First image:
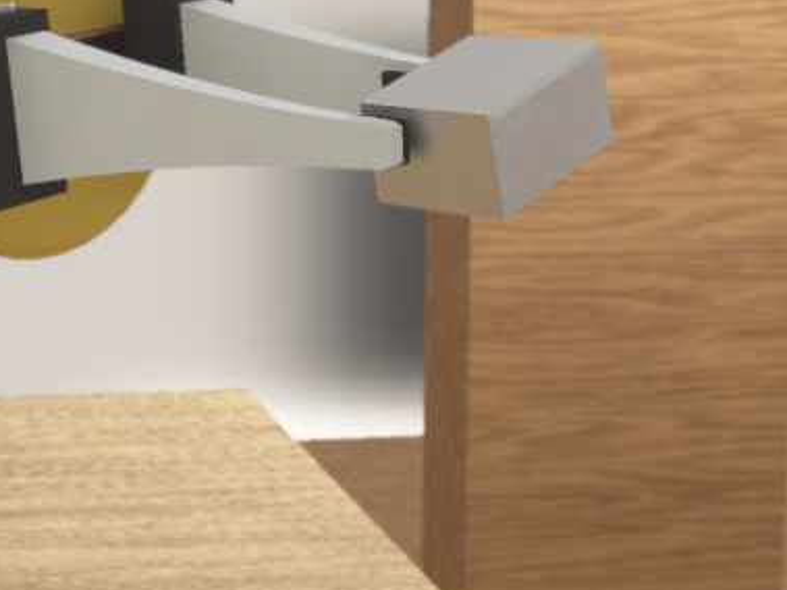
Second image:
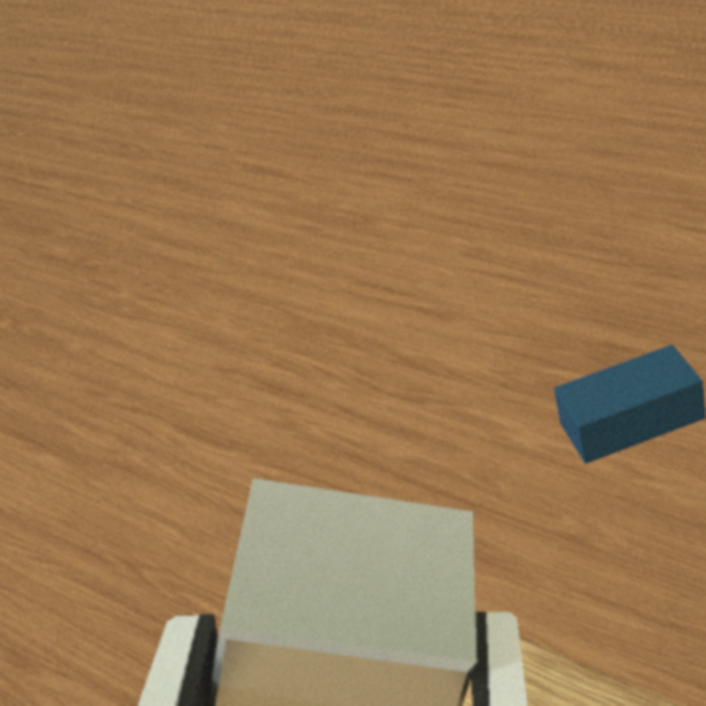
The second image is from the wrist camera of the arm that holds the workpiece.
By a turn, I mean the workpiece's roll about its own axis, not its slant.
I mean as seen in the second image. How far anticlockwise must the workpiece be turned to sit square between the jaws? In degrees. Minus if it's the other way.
12
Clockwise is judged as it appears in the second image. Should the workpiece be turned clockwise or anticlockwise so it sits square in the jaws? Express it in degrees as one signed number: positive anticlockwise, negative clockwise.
12
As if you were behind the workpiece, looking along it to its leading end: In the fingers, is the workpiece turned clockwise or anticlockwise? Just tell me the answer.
clockwise
